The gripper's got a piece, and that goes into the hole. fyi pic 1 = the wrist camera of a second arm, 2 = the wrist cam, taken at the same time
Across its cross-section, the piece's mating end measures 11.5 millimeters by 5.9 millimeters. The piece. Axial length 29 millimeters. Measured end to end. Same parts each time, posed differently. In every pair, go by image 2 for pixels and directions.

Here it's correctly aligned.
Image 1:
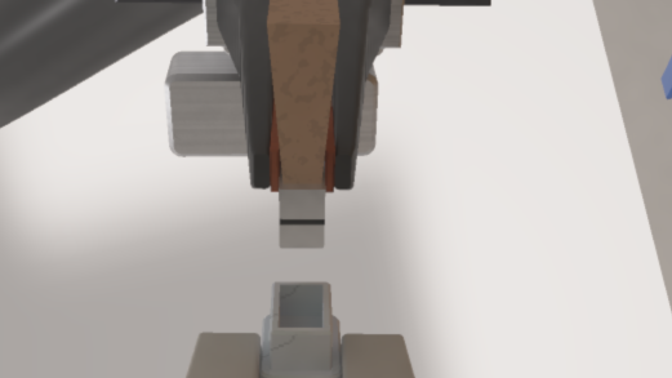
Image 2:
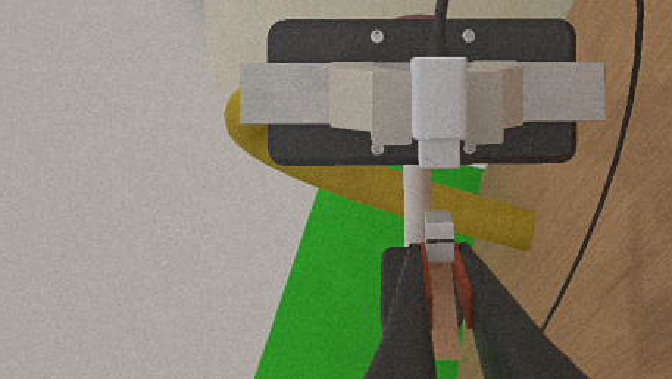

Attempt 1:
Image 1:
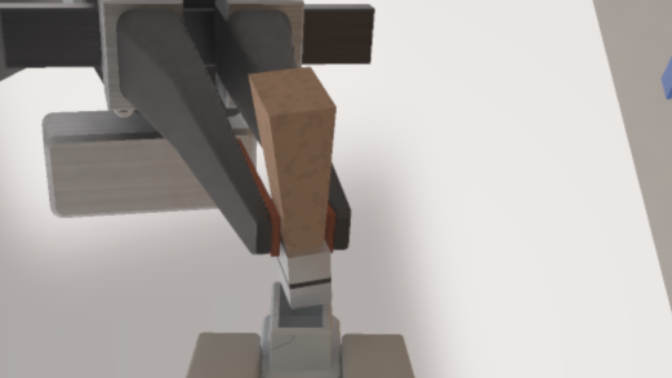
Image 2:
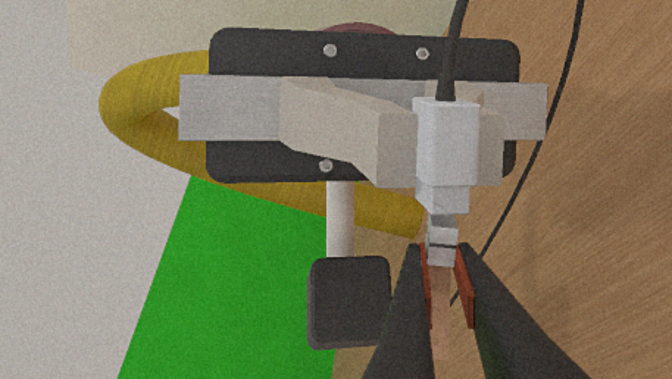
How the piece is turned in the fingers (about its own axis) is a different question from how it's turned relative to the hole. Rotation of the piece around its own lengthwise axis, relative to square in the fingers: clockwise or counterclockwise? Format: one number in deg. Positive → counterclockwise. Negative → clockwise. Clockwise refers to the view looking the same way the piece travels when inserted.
0
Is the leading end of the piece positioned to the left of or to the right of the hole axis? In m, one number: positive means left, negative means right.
-0.001
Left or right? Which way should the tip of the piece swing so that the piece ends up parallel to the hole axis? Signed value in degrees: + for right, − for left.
-4
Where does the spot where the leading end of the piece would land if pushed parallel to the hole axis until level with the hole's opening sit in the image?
(443, 208)

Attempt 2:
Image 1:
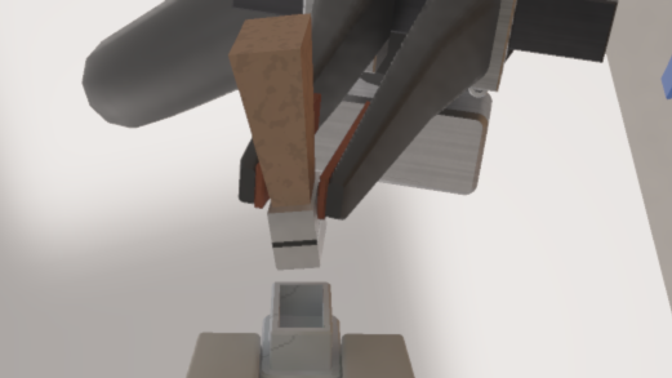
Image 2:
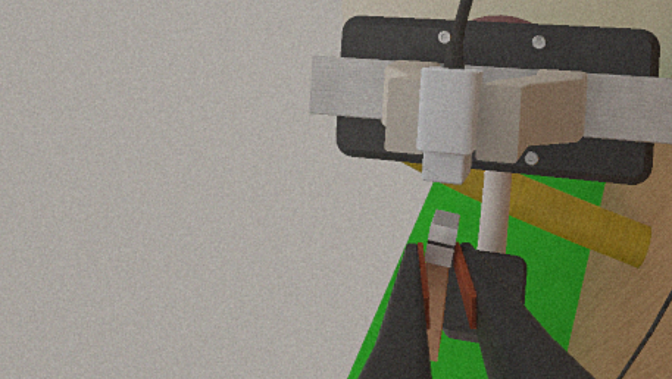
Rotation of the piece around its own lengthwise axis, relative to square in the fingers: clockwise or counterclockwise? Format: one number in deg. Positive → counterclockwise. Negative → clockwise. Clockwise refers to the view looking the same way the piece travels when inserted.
9
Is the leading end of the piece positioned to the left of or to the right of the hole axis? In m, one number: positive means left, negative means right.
0.000
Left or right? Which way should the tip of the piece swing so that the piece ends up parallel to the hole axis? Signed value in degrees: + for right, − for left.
-8
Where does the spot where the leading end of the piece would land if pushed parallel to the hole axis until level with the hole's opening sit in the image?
(448, 175)
